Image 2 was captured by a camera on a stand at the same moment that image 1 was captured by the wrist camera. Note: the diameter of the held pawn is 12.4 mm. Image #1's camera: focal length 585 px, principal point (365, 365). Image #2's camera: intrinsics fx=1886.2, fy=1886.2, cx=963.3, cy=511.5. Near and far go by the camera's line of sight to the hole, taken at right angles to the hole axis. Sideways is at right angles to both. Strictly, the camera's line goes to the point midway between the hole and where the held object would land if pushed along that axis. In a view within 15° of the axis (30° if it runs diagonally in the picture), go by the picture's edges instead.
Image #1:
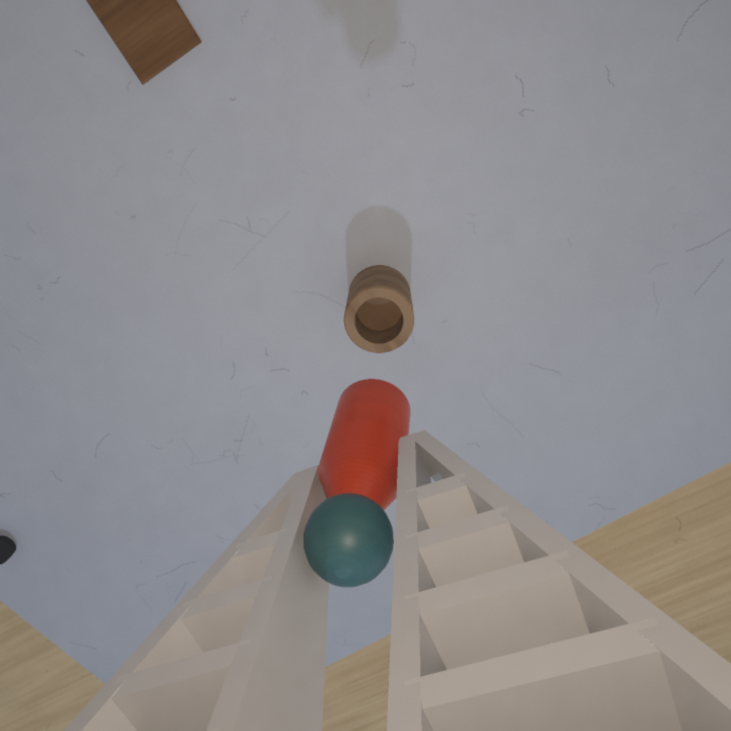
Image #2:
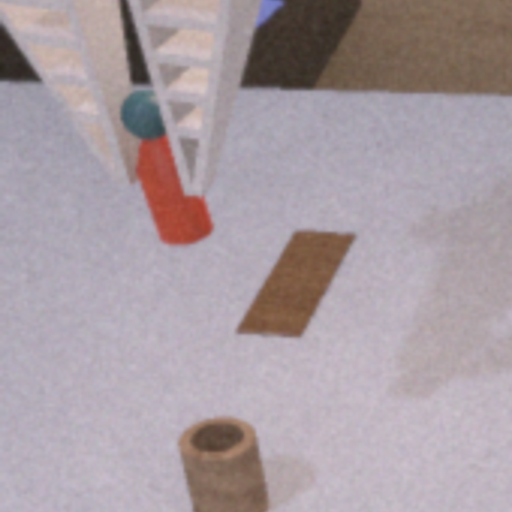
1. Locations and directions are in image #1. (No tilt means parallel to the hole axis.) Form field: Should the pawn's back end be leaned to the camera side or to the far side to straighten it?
The back end should be leaned 4° to the camera side.

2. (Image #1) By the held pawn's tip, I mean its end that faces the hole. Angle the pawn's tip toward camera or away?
away

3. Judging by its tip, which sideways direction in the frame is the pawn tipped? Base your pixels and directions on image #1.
Right

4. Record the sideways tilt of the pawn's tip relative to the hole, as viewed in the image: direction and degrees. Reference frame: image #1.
Right, 5°

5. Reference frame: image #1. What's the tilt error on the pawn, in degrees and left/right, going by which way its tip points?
5° right

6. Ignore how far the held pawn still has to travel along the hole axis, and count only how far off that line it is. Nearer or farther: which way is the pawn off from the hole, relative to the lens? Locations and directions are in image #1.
Nearer

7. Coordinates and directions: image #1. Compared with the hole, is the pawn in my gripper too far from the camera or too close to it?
It's too close to the camera.

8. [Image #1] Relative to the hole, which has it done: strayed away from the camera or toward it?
toward
